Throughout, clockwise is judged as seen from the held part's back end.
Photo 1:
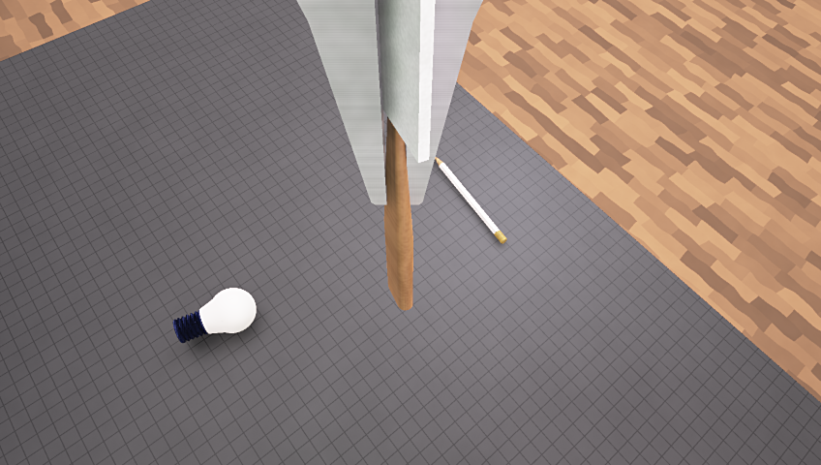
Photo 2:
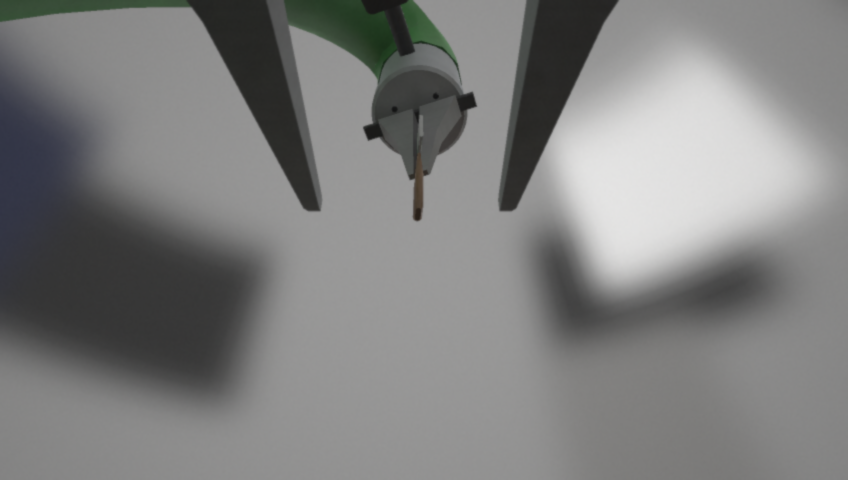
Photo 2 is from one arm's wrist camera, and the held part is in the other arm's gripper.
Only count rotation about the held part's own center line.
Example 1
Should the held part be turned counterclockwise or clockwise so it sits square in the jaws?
clockwise
